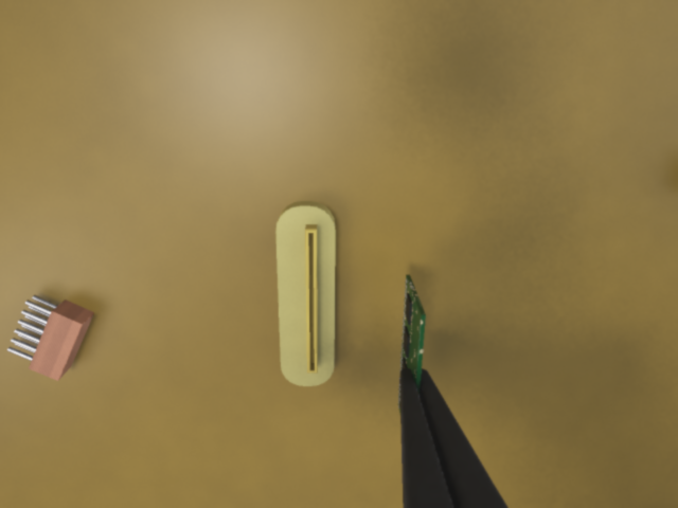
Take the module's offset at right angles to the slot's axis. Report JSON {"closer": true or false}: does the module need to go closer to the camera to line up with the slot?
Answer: {"closer": true}
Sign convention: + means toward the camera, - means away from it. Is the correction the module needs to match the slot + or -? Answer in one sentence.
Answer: The correction is +.
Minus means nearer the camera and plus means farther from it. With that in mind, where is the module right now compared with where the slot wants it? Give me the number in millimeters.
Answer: +21.0 mm
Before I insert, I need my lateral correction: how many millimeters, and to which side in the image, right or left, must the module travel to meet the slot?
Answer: 35.8 mm, left
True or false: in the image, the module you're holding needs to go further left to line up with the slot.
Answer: True
